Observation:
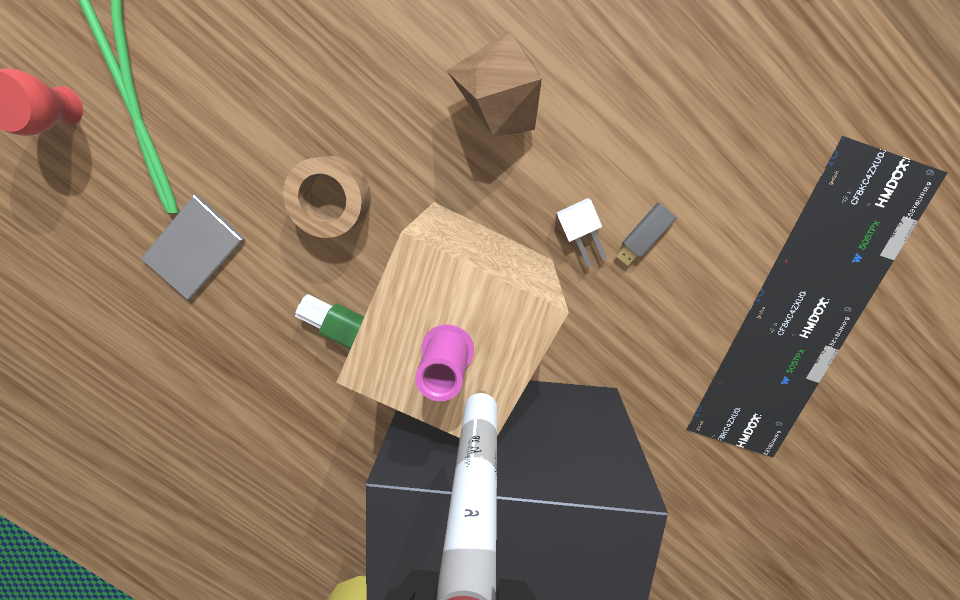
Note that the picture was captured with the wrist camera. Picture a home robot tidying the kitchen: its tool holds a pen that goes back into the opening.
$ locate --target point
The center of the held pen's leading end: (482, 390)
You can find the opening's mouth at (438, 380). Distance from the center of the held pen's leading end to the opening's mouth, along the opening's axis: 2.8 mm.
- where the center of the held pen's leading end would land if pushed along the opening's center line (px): (482, 386)
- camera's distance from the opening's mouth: 16.9 cm
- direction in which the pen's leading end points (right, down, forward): [0.04, -0.25, 0.97]
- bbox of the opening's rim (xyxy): [422, 365, 455, 394]
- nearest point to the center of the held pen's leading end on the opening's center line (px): (437, 384)
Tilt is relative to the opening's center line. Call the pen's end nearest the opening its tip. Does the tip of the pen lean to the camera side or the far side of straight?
It leans to the far side, by 4°.
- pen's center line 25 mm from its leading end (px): (479, 428)
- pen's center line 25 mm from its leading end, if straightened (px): (477, 434)
